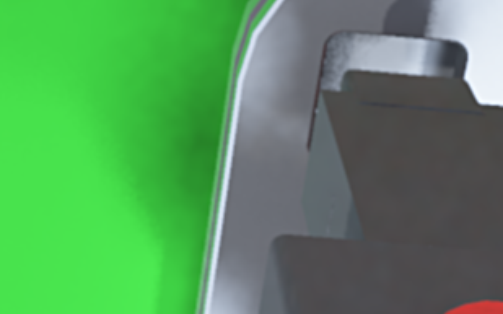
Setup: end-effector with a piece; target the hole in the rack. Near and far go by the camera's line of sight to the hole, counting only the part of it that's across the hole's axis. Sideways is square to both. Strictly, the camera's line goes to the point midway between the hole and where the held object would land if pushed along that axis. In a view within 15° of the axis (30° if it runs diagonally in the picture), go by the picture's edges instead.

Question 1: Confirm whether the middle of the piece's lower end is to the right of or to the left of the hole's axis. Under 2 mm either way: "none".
none

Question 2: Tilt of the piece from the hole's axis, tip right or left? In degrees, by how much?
0.3 degrees left

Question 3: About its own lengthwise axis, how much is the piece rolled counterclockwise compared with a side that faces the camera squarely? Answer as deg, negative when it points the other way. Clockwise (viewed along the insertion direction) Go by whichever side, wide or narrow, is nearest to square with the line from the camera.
-28.5

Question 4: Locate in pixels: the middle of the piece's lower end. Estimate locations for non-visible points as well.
(395, 129)

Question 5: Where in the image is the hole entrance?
(386, 102)

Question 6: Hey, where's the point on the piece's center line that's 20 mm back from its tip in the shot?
(429, 219)

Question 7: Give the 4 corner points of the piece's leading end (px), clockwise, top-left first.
(345, 68), (466, 79), (443, 187), (326, 177)

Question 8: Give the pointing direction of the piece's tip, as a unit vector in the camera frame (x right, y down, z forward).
[0.00, -0.45, 0.89]

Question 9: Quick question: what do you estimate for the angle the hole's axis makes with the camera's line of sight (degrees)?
25.9

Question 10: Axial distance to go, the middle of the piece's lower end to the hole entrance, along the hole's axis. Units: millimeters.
6.2 mm

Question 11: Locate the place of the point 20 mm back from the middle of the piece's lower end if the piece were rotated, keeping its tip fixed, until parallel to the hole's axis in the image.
(428, 219)

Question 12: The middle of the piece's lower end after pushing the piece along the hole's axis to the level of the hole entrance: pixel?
(386, 105)
